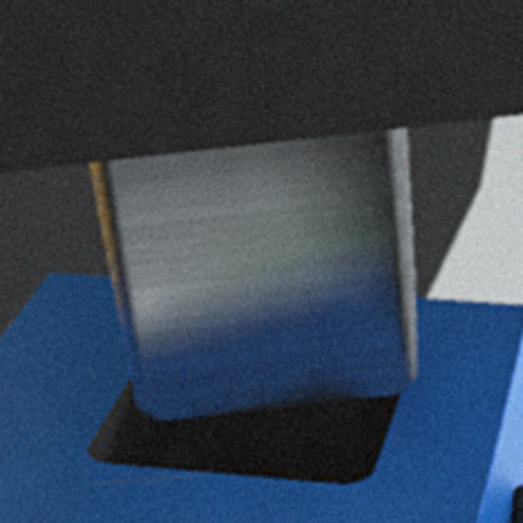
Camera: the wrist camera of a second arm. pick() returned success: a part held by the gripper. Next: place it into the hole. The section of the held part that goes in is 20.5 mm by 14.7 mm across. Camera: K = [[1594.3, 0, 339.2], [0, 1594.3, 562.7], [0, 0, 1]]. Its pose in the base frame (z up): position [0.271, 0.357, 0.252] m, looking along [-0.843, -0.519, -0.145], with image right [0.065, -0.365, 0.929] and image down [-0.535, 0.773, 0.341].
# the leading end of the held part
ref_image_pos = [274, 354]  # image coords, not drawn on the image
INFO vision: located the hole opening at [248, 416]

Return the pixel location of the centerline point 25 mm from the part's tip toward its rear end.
[234, 29]
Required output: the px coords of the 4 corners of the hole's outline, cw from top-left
[143, 355], [407, 375], [369, 487], [78, 461]
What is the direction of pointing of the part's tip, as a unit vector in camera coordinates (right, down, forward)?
[0.08, 0.76, 0.65]
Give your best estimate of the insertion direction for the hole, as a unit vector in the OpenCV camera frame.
[0.03, 0.80, 0.60]
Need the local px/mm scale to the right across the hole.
13.2
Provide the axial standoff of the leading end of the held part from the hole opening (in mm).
4.6 mm
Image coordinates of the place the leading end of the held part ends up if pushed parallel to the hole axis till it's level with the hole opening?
[277, 407]
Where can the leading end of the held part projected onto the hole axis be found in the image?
[244, 363]
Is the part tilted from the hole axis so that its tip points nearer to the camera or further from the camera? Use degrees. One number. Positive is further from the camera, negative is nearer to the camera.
4
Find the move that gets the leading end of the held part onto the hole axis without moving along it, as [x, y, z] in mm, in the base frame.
[0.3, 1.9, -1.6]
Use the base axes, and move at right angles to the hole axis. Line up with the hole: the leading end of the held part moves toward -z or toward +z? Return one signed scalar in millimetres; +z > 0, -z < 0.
-1.6
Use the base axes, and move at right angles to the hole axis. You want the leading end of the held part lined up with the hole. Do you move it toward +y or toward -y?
+y
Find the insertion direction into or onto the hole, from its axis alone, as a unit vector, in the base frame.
[-0.93, 0.30, 0.22]
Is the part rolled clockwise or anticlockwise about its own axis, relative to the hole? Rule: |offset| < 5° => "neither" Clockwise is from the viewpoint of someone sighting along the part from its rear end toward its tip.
Anticlockwise
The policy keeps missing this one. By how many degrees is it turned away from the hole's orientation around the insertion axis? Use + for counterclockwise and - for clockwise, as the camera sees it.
17°
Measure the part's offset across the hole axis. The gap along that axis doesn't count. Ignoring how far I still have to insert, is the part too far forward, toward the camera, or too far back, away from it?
It's too far back.
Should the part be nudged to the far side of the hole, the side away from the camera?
No
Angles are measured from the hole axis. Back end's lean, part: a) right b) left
b
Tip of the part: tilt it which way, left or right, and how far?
3° to the left
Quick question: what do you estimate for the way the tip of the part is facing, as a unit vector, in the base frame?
[-0.95, 0.22, 0.23]
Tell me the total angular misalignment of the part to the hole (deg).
5°
